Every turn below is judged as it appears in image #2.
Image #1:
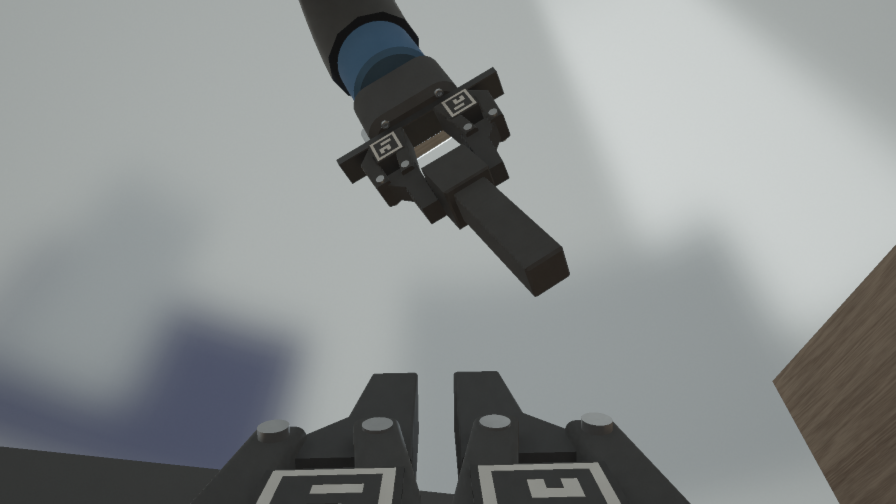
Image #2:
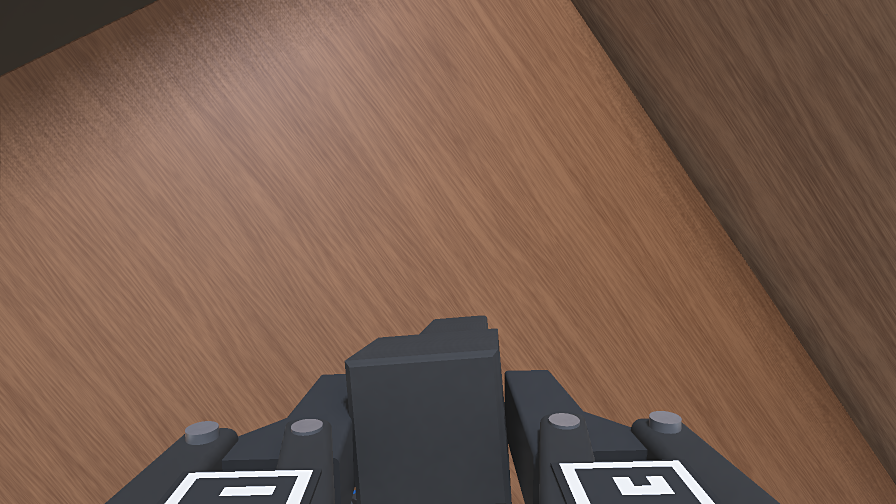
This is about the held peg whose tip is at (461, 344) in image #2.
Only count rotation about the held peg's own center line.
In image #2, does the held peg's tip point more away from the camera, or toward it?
Away

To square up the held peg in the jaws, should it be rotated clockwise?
Yes

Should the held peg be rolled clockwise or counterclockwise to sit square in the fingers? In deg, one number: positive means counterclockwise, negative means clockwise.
-4

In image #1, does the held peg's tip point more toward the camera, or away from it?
Toward
